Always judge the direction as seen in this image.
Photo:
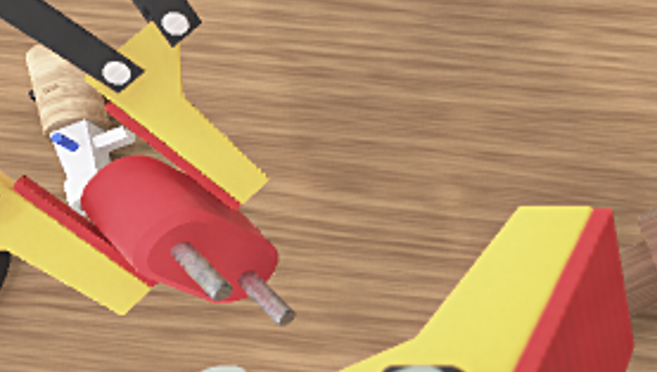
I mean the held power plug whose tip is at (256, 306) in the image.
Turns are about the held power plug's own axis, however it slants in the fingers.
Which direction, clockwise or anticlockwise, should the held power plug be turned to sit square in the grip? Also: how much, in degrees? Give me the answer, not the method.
8° clockwise
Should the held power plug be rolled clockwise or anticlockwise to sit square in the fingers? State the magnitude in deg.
8° clockwise
